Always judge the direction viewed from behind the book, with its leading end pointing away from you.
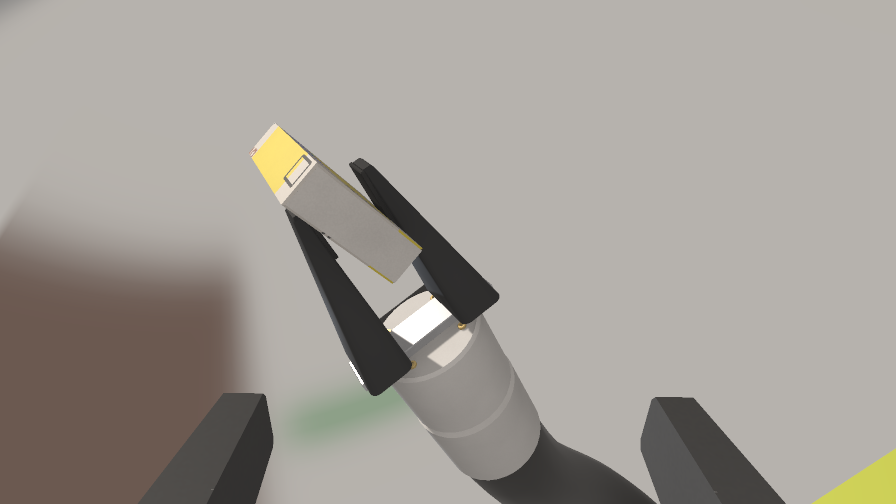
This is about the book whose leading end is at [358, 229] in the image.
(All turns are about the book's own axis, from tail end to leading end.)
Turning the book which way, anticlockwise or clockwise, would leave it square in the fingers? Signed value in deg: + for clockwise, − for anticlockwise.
-17
